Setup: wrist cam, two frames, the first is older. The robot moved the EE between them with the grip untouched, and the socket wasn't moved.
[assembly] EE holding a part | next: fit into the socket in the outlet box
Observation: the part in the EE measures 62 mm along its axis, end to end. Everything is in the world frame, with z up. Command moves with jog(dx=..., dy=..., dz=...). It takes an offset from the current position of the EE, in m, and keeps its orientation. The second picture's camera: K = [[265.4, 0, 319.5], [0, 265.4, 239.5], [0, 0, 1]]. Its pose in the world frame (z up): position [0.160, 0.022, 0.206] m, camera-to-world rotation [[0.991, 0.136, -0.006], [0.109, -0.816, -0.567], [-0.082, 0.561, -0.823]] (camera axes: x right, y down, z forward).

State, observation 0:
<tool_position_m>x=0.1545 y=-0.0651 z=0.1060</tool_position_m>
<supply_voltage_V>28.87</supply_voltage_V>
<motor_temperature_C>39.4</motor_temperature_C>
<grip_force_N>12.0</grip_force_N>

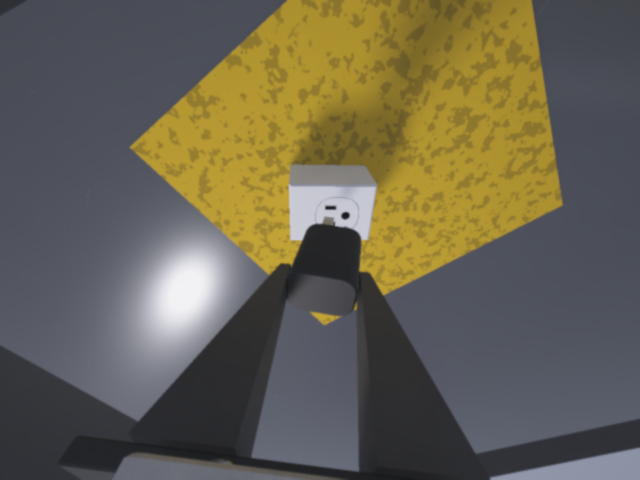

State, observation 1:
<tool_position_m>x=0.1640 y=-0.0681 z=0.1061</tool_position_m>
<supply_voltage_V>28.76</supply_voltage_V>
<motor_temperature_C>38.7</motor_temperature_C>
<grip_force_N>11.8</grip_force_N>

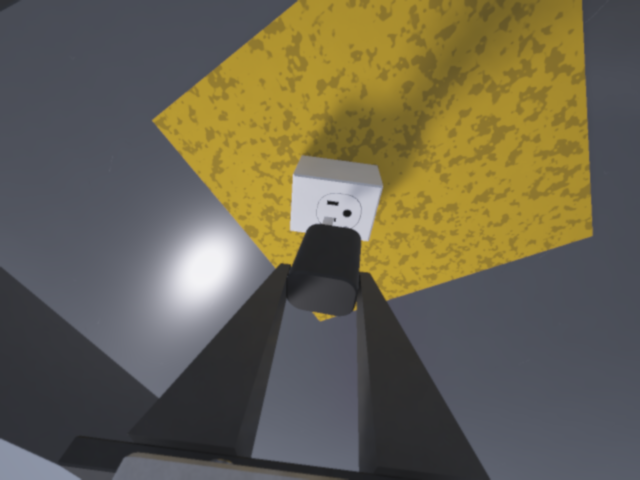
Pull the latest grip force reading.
11.8 N
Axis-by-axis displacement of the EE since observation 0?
x=0.0095 y=-0.0030 z=0.0001
